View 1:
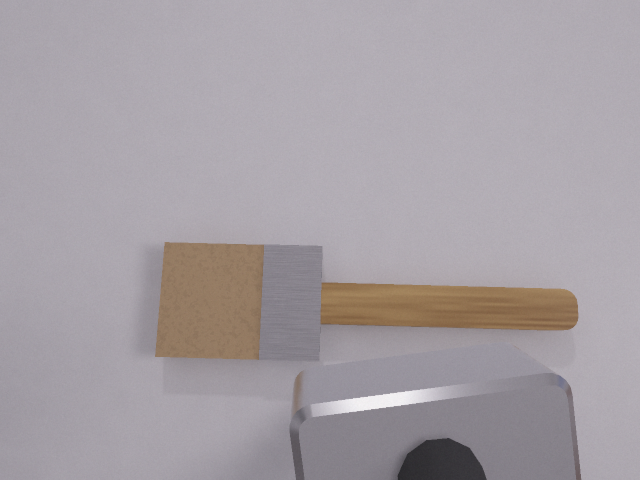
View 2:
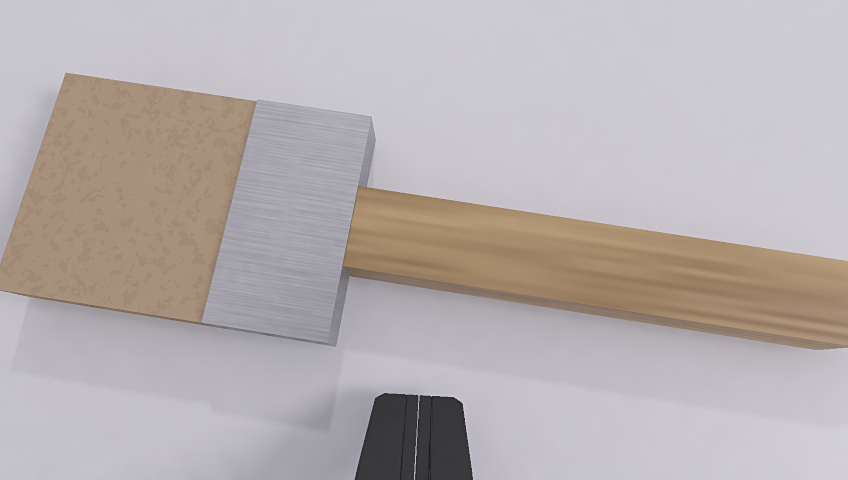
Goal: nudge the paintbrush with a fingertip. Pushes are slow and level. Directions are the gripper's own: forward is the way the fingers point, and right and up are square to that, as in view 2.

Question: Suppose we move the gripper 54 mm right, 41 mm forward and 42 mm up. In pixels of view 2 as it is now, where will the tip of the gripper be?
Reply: (663, 154)

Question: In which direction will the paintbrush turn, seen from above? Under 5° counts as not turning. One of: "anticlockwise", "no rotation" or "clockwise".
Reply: anticlockwise
